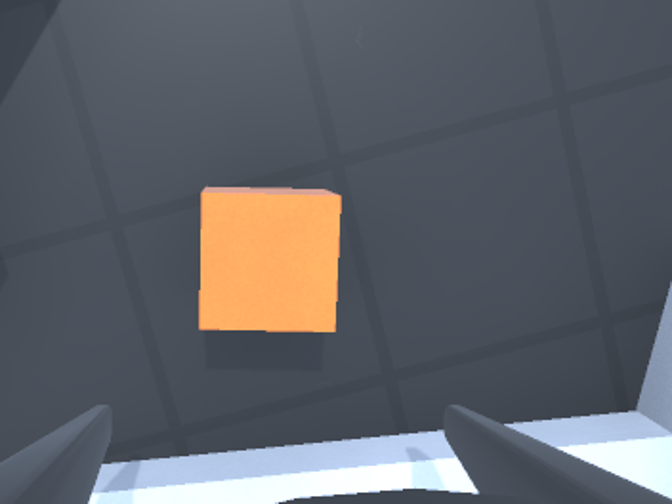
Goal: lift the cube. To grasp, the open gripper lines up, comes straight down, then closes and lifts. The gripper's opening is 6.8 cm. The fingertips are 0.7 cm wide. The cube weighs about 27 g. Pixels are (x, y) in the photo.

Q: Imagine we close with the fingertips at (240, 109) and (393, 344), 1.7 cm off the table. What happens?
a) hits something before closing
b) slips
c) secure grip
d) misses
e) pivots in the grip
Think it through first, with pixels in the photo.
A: Way in: clear.
The fingers overlap it by 1.4 cm from their tips.
They meet a corner or a slope.
That's too steep for friction to hold.
Answer: b
